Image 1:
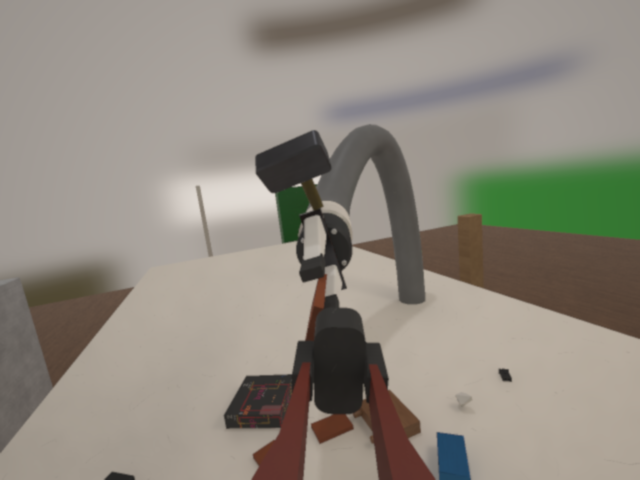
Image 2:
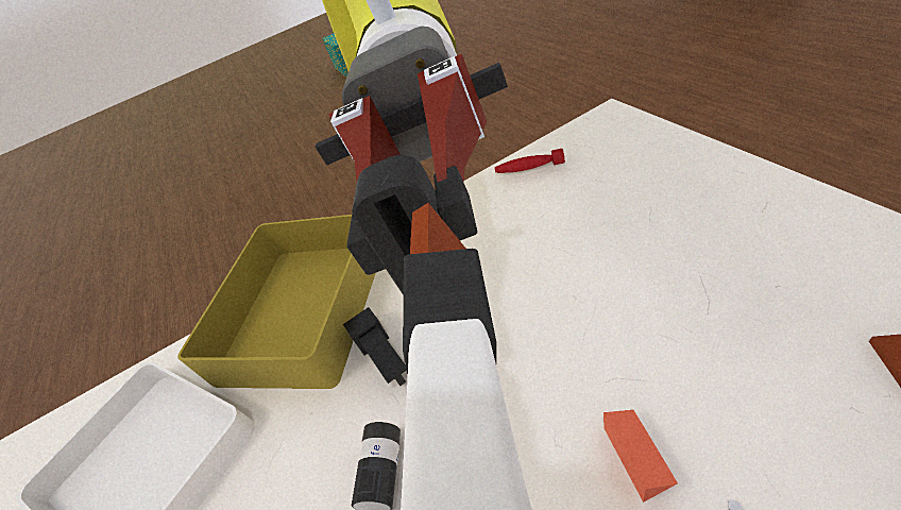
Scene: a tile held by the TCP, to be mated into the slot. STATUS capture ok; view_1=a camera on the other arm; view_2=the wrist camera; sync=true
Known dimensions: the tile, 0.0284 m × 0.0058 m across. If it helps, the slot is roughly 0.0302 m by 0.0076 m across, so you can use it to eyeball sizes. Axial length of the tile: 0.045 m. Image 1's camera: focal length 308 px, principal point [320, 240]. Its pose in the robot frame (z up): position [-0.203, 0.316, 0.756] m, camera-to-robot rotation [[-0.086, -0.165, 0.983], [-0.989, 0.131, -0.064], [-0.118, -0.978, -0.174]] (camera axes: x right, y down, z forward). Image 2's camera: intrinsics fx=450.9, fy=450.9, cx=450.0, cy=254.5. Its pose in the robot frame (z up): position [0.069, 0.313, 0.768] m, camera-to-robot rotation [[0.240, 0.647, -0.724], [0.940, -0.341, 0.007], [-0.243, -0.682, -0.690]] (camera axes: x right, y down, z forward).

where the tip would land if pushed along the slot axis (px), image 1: [312, 338]
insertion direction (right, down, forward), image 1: [-0.04, 0.29, -0.96]
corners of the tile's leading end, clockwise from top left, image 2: [412, 212], [428, 202], [480, 264], [465, 272]
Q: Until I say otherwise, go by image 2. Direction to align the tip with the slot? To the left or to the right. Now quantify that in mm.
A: left, 13.4 mm
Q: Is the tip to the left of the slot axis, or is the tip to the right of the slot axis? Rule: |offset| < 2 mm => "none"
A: right
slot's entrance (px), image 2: [405, 235]
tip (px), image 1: [313, 327]
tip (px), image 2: [447, 239]
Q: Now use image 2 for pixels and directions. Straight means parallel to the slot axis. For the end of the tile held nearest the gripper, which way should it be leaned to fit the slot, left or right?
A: right
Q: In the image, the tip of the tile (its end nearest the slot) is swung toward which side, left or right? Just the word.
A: right
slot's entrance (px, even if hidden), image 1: [337, 337]
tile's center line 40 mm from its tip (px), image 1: [318, 294]
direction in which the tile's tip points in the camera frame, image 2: [-0.04, -0.59, 0.81]
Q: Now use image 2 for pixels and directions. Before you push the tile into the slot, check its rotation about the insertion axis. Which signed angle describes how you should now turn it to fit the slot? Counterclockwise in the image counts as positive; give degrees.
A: -12.1°
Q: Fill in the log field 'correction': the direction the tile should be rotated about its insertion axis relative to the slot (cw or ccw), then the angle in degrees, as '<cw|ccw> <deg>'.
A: cw 12.1
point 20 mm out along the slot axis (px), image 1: [337, 317]
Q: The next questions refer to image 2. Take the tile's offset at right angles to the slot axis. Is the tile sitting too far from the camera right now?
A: No
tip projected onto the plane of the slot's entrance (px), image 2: [445, 221]
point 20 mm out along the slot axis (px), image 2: [405, 273]
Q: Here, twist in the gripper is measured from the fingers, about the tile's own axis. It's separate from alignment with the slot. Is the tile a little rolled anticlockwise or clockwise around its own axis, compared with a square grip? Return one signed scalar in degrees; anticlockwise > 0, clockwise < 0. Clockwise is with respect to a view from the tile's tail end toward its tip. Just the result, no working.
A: 30.7
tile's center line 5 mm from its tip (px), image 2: [448, 249]
